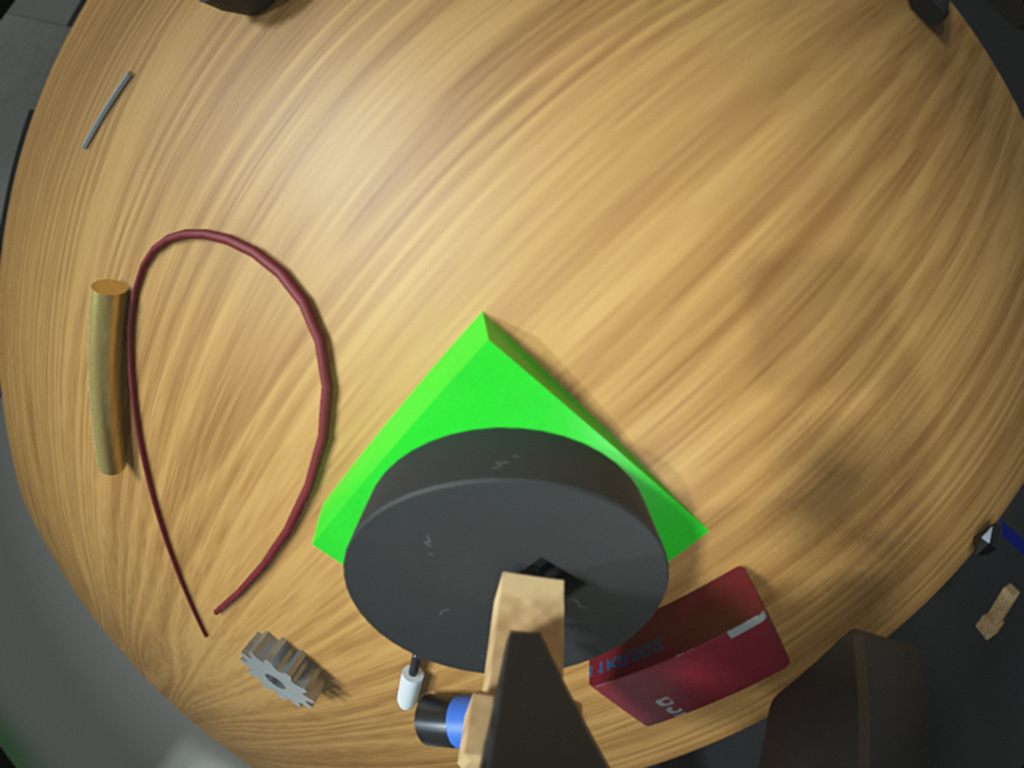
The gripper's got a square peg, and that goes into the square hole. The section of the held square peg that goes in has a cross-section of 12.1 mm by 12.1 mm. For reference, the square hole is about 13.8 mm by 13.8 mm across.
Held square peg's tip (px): x=527, y=590
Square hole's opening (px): x=542, y=587
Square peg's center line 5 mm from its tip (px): x=526, y=610
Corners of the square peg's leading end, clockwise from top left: x=504, y=571, x=561, y=579, x=547, y=606, x=496, y=599
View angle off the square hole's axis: 52°
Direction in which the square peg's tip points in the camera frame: [0.07, -0.46, 0.88]
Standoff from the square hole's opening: 2.7 mm
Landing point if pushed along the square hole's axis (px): x=527, y=580
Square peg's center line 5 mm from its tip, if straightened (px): x=528, y=609
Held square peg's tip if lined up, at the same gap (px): x=542, y=597
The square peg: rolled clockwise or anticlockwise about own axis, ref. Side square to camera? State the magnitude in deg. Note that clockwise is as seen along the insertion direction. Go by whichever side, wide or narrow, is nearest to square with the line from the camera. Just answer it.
Clockwise, 9°
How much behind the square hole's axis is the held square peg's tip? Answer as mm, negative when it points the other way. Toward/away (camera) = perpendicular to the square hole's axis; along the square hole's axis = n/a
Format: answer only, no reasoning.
-2.8
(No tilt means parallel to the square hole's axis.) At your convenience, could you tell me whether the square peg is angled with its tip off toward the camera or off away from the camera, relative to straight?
Toward
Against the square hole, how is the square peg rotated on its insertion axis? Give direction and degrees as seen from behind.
Anticlockwise 32°
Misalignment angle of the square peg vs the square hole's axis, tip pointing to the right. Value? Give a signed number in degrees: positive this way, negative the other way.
5
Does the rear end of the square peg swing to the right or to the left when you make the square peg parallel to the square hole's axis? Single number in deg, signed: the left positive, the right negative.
-5
